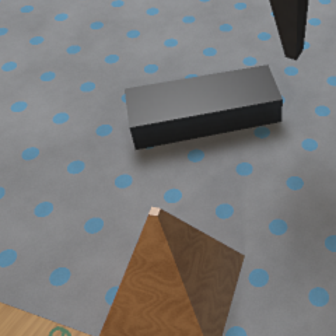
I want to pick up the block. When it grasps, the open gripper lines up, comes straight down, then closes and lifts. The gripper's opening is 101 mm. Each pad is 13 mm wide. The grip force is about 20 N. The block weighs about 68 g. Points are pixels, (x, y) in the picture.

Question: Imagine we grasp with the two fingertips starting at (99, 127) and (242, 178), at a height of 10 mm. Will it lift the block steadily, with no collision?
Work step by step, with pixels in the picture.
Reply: Way in: clear.
The fingers overlap it by 12 mm from their tips.
They meet a corner or a slope.
That's too steep for friction to hold.
Answer: No.
